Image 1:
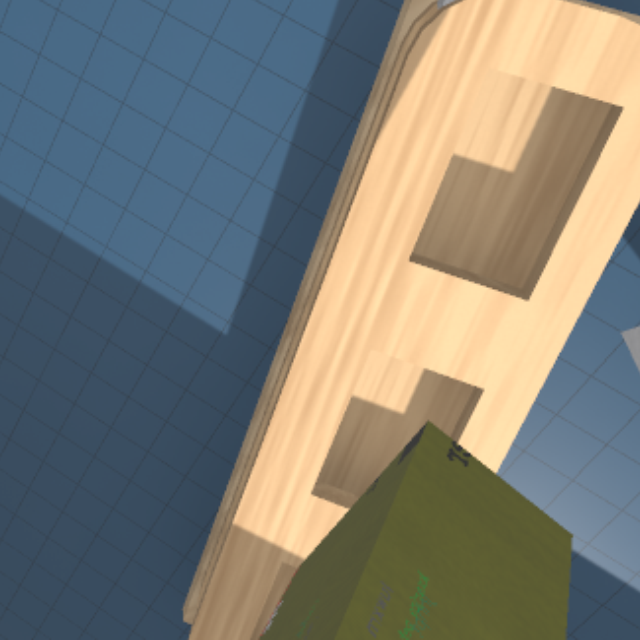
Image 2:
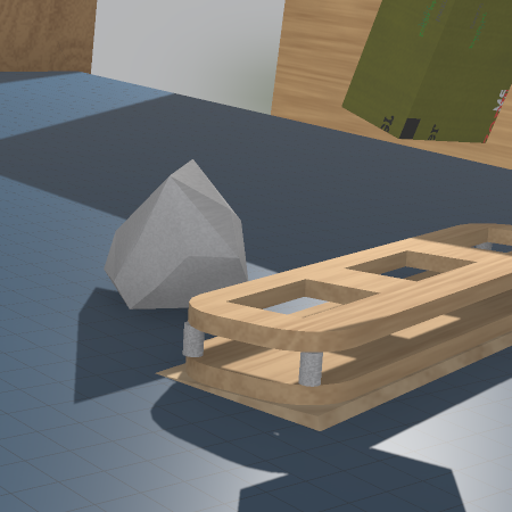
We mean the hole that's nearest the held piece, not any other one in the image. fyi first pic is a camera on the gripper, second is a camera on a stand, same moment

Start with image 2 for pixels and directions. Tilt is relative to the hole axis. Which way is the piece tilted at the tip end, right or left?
Left

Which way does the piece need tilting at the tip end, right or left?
Right

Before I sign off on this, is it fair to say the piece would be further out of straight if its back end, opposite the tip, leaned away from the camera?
No

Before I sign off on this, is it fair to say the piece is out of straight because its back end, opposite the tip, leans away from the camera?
No

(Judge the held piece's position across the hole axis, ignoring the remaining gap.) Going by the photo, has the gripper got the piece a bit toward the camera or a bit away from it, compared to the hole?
A bit toward the camera, 13 mm.

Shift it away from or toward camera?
Away

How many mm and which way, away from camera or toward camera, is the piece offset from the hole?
13 mm toward the camera.

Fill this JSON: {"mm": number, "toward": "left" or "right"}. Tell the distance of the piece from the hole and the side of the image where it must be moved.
{"mm": 3, "toward": "right"}

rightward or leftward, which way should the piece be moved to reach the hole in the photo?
rightward

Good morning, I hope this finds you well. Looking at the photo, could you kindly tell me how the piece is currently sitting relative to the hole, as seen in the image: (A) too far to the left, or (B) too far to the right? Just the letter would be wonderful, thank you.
A
